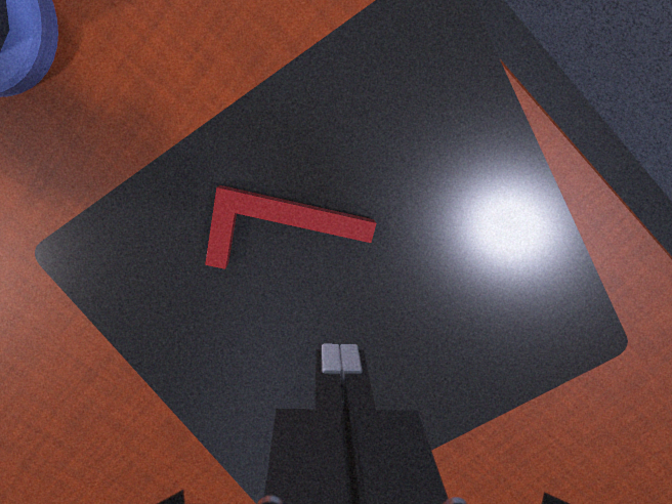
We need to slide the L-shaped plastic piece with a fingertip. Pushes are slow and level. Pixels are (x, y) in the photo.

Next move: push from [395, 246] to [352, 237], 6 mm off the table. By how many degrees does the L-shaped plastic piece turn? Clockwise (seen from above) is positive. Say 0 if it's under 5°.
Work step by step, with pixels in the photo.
In the photo, it goes mostly left.
The center of mass is at [275, 220].
The push's line passes through the center of mass.
Pushing left, through the center of mass, slides it with almost no turn.
Answer: 0
